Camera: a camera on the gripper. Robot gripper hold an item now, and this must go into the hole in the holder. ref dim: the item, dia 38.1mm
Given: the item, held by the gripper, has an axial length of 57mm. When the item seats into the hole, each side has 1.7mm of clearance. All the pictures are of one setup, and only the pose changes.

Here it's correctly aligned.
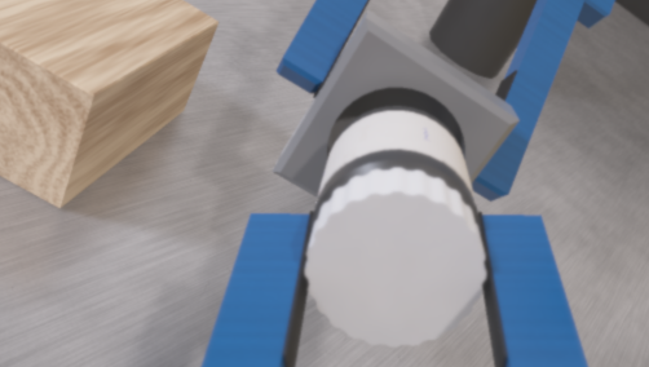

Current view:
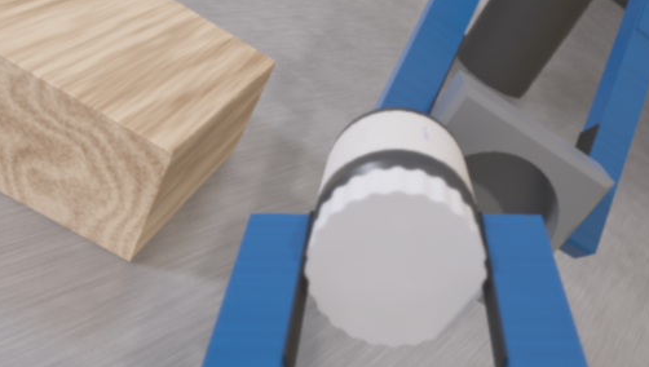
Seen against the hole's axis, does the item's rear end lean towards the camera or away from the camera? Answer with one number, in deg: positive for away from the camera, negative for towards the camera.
0

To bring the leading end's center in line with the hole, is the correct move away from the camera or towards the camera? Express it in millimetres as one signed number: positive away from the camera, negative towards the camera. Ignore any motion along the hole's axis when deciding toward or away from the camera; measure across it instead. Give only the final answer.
20

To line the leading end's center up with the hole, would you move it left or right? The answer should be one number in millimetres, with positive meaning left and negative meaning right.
-24
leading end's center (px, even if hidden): (395, 170)

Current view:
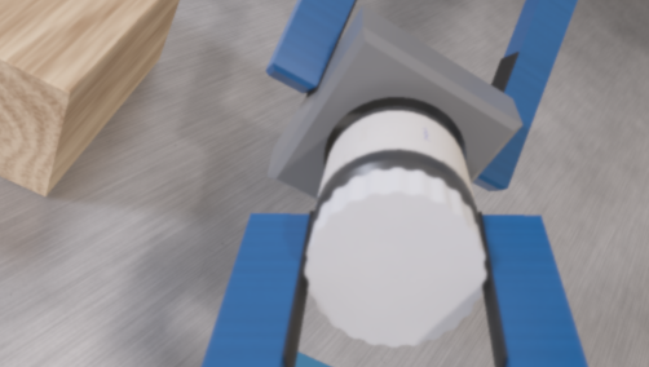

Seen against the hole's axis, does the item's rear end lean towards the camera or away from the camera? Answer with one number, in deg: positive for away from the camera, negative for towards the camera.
-12

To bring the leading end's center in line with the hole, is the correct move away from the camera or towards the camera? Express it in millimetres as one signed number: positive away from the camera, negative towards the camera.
1

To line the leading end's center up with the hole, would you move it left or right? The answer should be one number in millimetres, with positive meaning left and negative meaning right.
0
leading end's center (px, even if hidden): (396, 170)

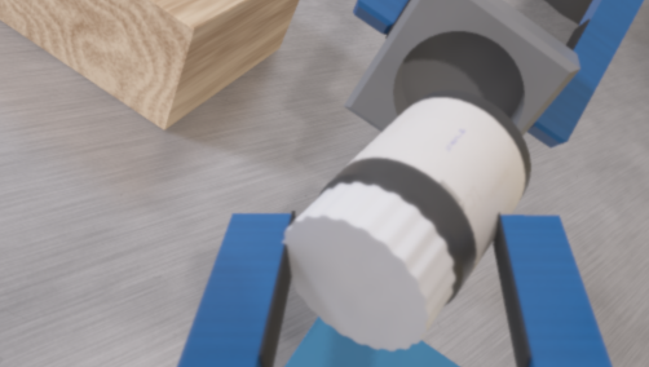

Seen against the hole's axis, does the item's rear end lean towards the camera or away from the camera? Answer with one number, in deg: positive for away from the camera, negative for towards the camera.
12

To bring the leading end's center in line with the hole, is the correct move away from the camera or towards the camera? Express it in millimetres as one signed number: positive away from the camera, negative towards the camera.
-2

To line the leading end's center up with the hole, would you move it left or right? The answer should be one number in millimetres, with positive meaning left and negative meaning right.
6
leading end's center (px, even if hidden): (465, 152)

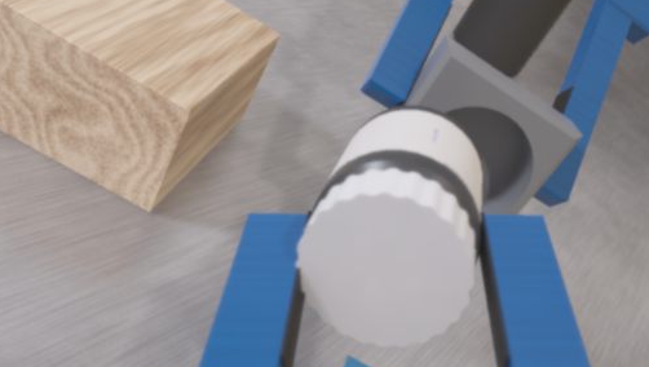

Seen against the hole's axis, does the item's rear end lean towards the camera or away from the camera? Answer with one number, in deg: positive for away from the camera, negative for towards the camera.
-2

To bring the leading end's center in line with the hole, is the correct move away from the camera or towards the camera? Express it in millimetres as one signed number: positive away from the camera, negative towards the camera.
15

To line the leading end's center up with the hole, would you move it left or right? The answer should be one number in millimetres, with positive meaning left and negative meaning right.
-17
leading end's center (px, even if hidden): (413, 169)

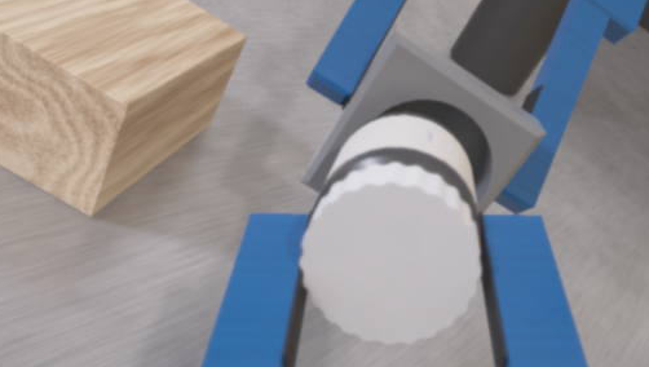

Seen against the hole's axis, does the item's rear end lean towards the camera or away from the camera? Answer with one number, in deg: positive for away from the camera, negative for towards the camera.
-2

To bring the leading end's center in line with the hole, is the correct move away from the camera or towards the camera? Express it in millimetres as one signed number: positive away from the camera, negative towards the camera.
1

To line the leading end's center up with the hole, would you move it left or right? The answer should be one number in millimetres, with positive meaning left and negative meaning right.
-6
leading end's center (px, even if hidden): (403, 176)

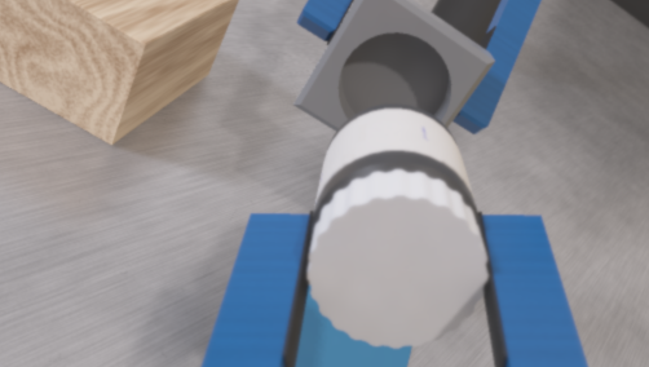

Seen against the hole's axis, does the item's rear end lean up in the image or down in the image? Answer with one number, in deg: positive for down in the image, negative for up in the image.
2

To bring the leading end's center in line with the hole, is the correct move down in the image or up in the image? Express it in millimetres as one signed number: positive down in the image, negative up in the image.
-6

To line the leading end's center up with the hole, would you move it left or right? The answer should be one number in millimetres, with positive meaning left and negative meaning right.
0
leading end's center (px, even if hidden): (392, 167)
